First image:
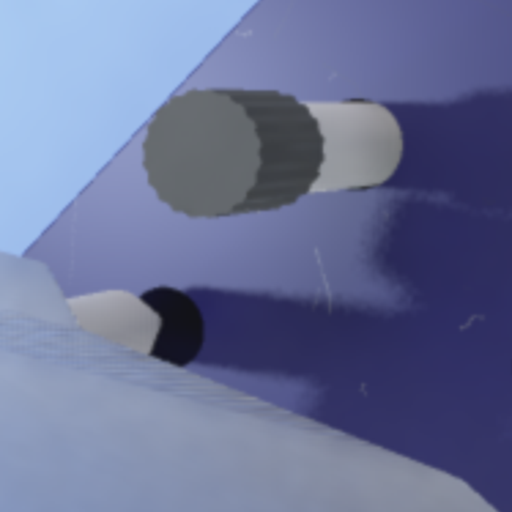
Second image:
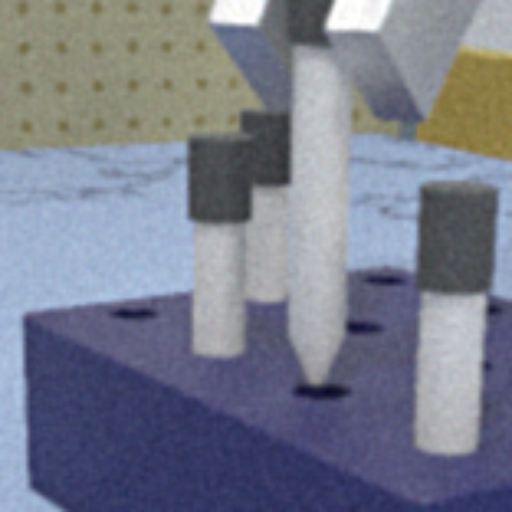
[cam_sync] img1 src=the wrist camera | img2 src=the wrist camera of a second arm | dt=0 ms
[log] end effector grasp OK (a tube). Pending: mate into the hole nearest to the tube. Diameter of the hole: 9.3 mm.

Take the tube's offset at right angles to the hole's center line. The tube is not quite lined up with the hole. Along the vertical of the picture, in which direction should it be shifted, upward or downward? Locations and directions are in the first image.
Downward

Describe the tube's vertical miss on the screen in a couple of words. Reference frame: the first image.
Too far up
